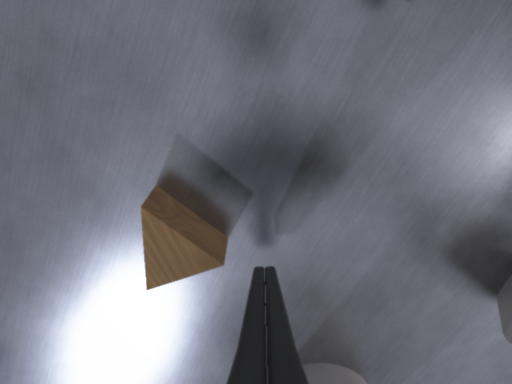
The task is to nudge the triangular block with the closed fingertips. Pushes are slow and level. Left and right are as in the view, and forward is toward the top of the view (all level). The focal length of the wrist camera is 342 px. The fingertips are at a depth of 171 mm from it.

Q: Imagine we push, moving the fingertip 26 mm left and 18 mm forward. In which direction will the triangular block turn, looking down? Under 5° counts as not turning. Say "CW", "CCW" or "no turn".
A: CCW
